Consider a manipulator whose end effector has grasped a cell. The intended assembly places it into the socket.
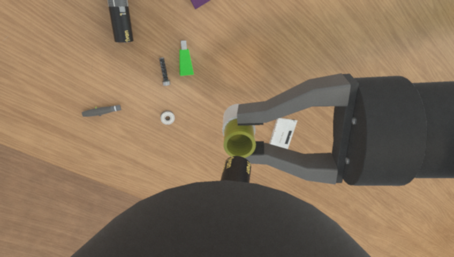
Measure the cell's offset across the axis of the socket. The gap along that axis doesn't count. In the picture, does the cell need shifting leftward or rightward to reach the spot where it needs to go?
It needs shifting rightward.
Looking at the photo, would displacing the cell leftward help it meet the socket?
No
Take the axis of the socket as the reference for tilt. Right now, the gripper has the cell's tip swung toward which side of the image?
Right
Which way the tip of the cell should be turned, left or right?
It should be turned to the left.
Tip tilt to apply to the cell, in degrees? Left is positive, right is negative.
+8°
